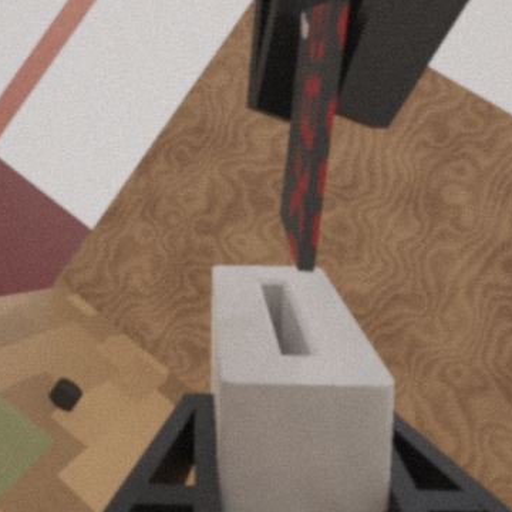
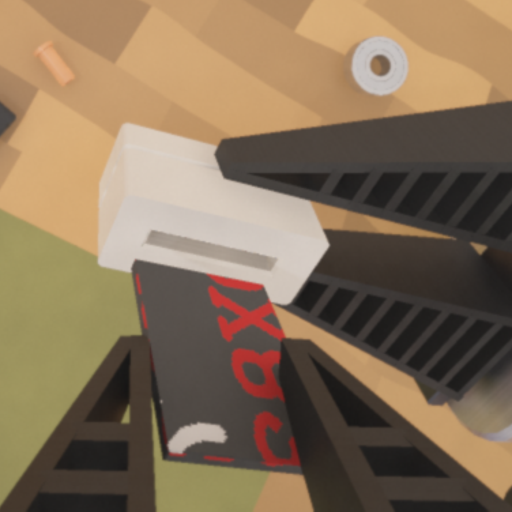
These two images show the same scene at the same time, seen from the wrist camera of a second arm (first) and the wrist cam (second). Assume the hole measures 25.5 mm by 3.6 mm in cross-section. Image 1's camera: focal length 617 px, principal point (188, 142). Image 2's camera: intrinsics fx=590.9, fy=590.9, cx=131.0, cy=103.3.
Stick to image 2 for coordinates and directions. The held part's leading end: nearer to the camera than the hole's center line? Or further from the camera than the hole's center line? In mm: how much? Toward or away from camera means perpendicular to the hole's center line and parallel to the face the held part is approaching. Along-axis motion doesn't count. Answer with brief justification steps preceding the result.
Image 2: leading end at (198, 275), hole at (213, 253)
Image 1: leading end at (294, 240), hole at (282, 311)
Let g be the gap along the axis, d the offset away from image 2's camera, and s the offset to the right in image 2
s ≈ -3.2 mm
In image 2 it looks 3.1 mm out along the axis: 0.72 g + 0.69 d + 0.01 s = 3.1
In image 1 it looks 9.6 mm out along the axis: 0.93 g - 0.22 d - 0.28 s = 9.6
Solving: g = 8.4 mm, d = -4.2 mm
Final answer: 4.2 mm nearer

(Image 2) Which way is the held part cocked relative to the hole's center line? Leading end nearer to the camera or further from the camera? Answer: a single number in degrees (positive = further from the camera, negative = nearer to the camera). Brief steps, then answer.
If it were straight, the held part would be seen about 48° from end-on
It's seen about 46° from end-on
Its rear end leans 48 - 46 = 2° nearer to the camera, so its leading end points further from the camera
Final answer: 2

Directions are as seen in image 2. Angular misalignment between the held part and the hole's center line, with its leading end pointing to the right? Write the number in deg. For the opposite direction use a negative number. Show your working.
Leading end at (198, 275)
30 mm back along its center line: (251, 449)
If it were straight, that would be at (230, 458)
The difference has a component of 22.4 px to the right
At about 8.0 px/mm, that's 22.4 / 8.0 = 2.8 mm
Its rear end leans asin(2.8 / 30) = 5° that way, so its leading end points to the left
Final answer: -5

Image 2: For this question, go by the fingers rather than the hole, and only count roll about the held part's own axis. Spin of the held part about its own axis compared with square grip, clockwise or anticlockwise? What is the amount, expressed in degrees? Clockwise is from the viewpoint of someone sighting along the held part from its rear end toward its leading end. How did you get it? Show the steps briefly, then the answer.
Across its leading end, its midline runs from (132, 262) to (260, 287)
Square in the fingers, that would run from (128, 281) to (267, 270)
So it's rolled about 20° clockwise
Final answer: 20 deg clockwise

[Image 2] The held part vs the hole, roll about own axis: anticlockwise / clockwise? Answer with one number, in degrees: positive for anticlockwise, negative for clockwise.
-2

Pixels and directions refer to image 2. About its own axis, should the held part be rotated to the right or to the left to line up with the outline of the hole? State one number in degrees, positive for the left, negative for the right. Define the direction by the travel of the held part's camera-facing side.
2

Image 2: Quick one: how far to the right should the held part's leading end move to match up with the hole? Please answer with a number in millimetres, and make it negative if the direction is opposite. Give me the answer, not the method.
3.2

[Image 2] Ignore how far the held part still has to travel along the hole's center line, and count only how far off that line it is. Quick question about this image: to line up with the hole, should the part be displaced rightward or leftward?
It should be displaced rightward.
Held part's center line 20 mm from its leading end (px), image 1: (311, 98)
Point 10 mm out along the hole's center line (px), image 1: (285, 237)
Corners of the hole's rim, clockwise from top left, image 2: (151, 232), (279, 261), (271, 274), (144, 246)
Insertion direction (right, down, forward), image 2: [-0.03, -0.52, 0.86]
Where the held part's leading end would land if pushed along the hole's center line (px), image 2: (192, 240)
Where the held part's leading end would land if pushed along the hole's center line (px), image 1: (292, 298)

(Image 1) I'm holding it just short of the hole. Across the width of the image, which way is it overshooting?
To the right.

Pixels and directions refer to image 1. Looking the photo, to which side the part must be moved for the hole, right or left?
Left

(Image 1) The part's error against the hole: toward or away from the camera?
Away

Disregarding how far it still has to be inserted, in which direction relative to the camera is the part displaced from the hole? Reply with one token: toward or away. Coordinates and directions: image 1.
away

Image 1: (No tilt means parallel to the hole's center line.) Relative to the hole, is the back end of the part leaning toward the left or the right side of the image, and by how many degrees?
Toward the right side, 5 degrees

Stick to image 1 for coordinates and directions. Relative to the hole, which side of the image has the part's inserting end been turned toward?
Left
